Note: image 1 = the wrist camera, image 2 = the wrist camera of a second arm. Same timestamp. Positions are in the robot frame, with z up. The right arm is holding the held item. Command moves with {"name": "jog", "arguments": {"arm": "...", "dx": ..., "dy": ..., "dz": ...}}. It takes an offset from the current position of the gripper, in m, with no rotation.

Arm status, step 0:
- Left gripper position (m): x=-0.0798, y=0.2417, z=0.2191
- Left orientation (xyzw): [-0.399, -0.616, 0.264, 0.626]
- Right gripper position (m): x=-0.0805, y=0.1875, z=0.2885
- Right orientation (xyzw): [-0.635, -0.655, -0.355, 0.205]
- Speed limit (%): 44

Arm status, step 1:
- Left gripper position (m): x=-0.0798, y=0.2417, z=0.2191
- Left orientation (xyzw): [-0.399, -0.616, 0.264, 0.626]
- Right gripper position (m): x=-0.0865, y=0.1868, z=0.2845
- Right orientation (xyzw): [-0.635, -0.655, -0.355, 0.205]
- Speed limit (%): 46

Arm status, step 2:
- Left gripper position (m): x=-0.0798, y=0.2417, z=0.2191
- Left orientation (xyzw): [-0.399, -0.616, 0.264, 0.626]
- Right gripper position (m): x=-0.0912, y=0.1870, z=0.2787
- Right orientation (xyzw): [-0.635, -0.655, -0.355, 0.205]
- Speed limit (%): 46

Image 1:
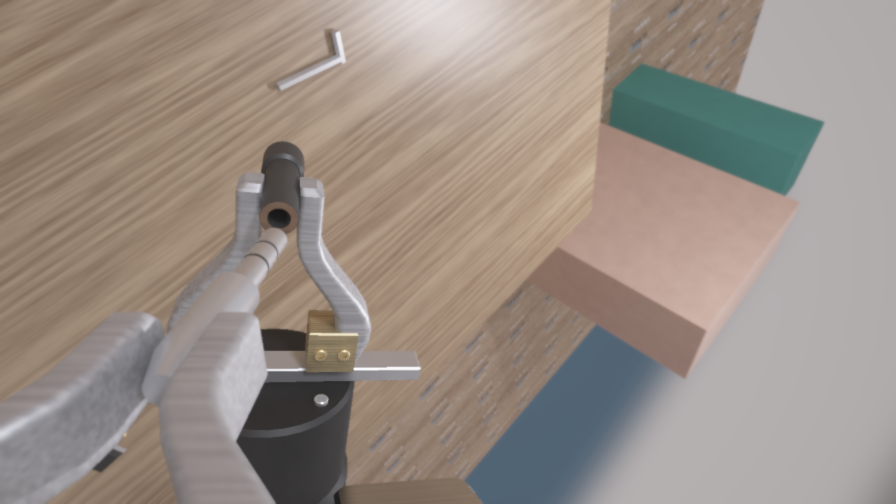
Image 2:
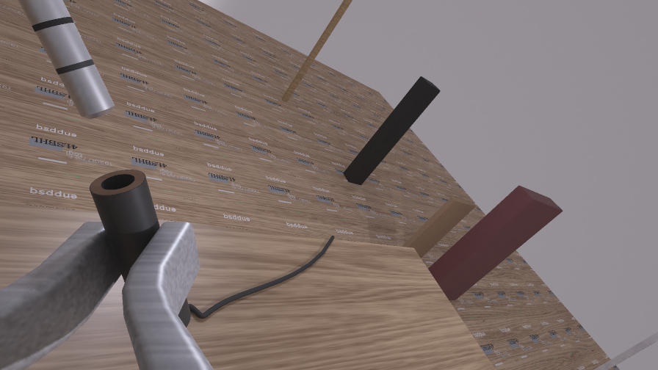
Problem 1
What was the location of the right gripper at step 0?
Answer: x=-0.0805, y=0.1875, z=0.2885
